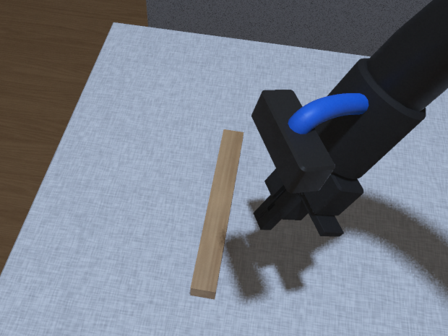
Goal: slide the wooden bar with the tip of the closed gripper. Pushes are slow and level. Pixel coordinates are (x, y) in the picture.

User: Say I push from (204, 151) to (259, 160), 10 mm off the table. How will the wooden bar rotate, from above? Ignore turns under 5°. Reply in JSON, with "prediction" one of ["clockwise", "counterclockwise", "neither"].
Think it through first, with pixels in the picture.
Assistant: In the picture, it goes mostly right.
The center of mass is at (219, 205).
The push's line passes above the center of mass.
Pushing right, above the center of mass, turns it clockwise.
Answer: {"prediction": "clockwise"}
